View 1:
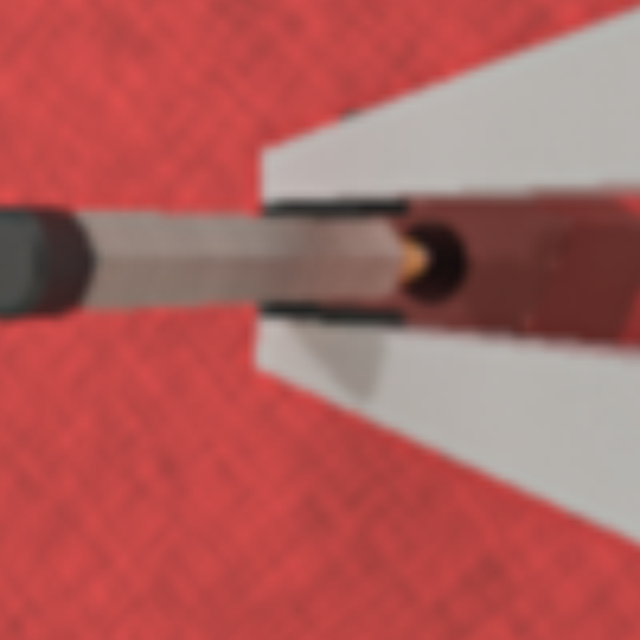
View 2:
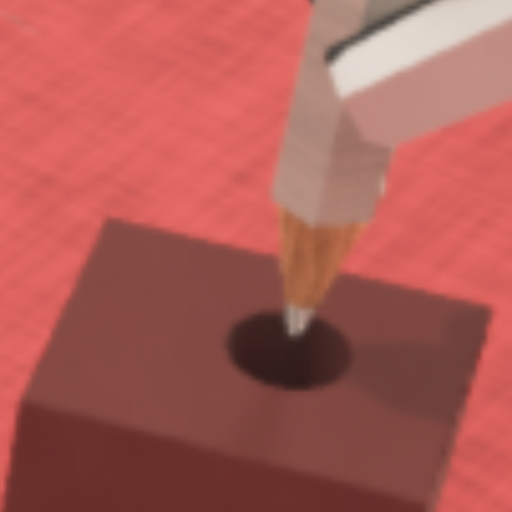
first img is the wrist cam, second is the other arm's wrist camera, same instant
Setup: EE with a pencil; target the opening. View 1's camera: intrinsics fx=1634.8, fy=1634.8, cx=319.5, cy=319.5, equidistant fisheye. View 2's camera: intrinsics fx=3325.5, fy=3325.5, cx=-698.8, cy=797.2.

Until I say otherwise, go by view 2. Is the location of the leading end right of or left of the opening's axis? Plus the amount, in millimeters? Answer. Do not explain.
0 mm
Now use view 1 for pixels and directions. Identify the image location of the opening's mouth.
[430, 262]
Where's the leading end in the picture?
[426, 259]
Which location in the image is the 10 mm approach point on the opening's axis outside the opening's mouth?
[397, 262]
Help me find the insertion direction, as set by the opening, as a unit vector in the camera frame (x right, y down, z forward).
[0.49, -0.02, 0.87]
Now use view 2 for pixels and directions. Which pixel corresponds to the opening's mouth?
[289, 349]
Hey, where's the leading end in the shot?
[294, 332]
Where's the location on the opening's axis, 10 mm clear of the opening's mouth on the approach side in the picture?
[308, 267]
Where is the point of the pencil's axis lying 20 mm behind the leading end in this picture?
[334, 164]
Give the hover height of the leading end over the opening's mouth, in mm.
2
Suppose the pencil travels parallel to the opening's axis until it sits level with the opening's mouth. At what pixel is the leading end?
[290, 346]
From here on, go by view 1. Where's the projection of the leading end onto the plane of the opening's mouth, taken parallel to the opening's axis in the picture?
[431, 259]
